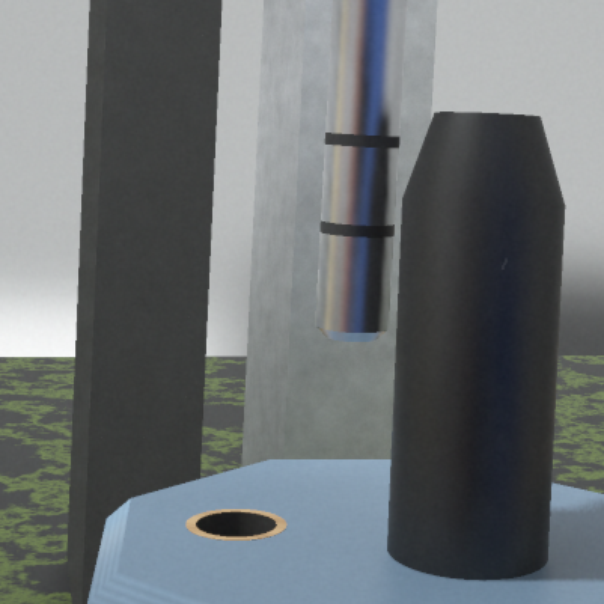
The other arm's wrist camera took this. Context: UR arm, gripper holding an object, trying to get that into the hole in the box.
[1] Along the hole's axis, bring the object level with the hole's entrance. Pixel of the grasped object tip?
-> (343, 520)

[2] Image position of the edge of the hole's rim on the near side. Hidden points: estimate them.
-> (234, 537)

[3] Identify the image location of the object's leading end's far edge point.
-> (350, 332)

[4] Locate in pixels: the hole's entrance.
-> (236, 524)

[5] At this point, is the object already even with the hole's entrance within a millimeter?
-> No

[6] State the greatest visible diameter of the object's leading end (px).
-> 51 px

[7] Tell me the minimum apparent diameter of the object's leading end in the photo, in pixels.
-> 9 px

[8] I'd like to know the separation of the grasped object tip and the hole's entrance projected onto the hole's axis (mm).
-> 16.0 mm

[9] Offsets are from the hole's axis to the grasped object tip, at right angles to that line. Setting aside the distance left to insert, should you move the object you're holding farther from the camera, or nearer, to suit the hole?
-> Nearer

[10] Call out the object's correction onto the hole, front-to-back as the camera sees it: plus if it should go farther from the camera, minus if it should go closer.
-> -1.6 mm

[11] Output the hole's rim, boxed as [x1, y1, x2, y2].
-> [195, 512, 276, 537]

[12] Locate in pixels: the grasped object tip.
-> (351, 337)

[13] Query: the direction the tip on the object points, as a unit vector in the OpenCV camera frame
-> [-0.06, 1.00, 0.06]

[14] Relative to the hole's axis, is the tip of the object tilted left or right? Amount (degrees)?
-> Left, 1°
